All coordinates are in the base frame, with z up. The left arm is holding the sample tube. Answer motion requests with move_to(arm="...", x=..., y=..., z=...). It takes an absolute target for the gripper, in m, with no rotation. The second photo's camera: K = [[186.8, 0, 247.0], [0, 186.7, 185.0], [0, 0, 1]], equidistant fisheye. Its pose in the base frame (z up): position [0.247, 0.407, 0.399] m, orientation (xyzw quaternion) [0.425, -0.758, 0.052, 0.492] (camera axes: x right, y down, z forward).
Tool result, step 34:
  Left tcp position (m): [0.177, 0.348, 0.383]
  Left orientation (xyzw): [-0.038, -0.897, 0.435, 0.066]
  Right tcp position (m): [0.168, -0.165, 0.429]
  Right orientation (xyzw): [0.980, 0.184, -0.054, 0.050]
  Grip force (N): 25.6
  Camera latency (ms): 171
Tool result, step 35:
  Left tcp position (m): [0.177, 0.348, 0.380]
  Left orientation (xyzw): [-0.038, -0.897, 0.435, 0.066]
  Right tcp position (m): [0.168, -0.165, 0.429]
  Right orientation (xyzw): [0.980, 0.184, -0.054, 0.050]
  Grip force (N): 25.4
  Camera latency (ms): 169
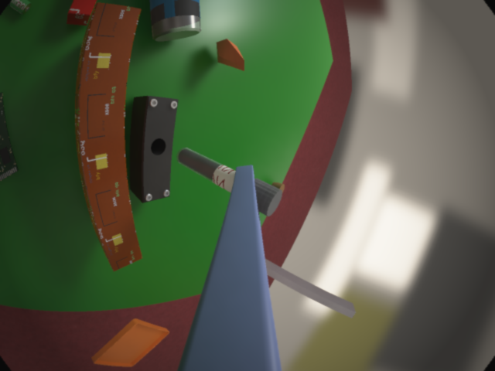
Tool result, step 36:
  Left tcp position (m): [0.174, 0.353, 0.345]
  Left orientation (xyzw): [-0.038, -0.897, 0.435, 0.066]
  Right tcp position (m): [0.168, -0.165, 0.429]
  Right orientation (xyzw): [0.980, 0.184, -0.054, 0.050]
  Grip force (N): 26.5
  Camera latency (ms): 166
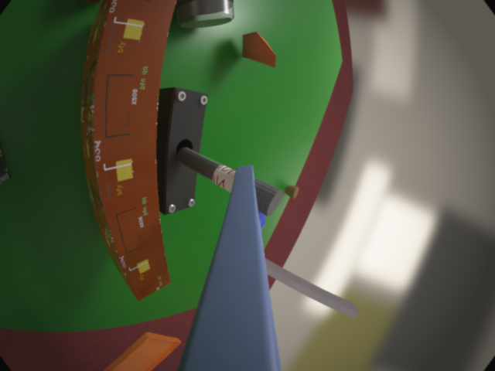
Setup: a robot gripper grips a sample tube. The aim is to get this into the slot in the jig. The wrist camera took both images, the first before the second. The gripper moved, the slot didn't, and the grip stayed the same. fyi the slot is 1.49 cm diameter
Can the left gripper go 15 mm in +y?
move_to(arm="left", x=0.174, y=0.368, z=0.345)

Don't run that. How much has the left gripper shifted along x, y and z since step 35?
[-0.003, 0.005, -0.035]
